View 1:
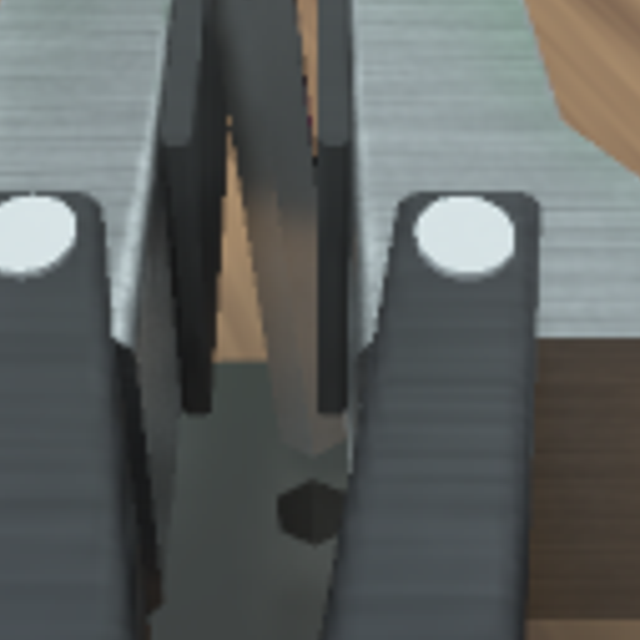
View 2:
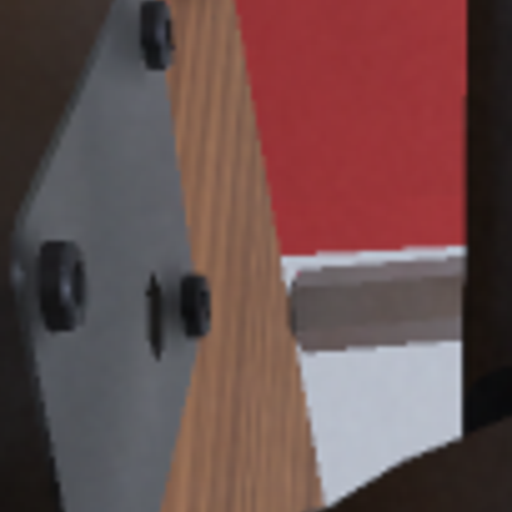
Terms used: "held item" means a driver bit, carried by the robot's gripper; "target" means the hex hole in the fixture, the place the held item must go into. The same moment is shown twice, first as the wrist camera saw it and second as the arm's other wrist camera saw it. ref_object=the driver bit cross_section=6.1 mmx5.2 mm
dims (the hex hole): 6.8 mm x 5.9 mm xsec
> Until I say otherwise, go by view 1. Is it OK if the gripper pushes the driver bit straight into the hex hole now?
Not yet. Swing the driver bit's rear end 4.8° right and 6.9° farther from the camera, pivoting on its tip. Roll it 2.3° counterclockwise, as seen from its rear end. Then push it straight in.

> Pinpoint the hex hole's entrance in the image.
[313, 512]

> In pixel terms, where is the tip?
[314, 426]

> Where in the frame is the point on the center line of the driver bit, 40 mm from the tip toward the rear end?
[258, 34]

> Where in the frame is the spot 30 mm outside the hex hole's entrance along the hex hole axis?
[310, 220]

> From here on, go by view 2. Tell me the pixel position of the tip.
[297, 311]

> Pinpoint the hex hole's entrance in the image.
[155, 317]

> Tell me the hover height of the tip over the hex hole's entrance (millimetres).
10 mm

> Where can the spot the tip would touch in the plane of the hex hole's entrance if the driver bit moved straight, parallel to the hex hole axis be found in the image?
[155, 320]

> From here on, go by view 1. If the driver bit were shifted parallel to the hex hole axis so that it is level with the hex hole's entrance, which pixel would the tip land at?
[315, 514]
